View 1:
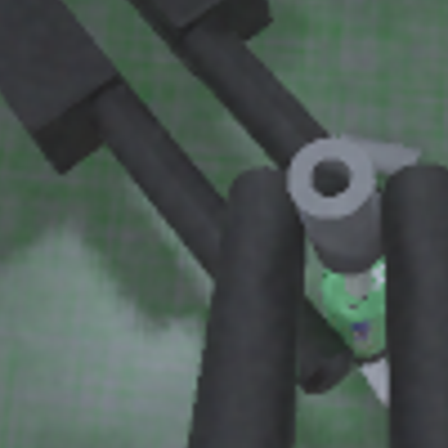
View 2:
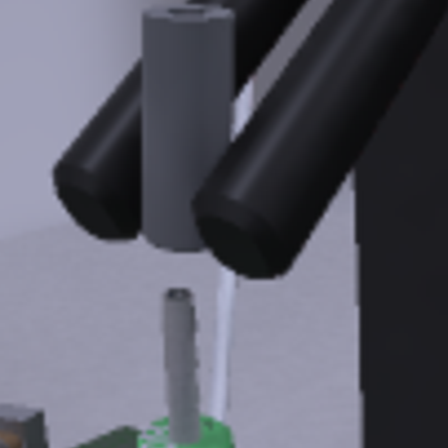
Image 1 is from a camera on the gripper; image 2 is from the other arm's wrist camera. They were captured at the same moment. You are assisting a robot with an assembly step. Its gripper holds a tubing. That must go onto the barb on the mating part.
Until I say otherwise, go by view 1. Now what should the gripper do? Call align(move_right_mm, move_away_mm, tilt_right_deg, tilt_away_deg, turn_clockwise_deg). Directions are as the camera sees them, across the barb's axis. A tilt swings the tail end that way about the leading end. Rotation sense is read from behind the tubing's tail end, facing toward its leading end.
align(0.8, 1.2, 3, 1, 0)

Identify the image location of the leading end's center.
(349,241)

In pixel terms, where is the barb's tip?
(355,247)

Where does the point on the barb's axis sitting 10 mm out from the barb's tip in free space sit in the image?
(354,224)

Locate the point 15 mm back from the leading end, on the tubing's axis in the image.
(339,207)

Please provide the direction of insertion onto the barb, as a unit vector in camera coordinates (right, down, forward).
[0.09, 0.51, 0.86]

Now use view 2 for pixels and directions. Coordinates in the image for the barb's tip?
(177,293)

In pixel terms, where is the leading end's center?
(186,237)

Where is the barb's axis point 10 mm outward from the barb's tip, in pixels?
(172,212)

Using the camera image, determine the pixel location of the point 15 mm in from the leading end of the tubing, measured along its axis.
(187,108)

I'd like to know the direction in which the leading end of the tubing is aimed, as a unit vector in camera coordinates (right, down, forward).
[0.00, 0.90, 0.43]

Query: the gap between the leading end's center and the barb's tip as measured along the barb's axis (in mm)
6.7 mm

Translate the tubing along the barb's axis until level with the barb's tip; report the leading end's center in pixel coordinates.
(189,291)

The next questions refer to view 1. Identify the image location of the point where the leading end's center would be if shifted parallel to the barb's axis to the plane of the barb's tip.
(350,256)
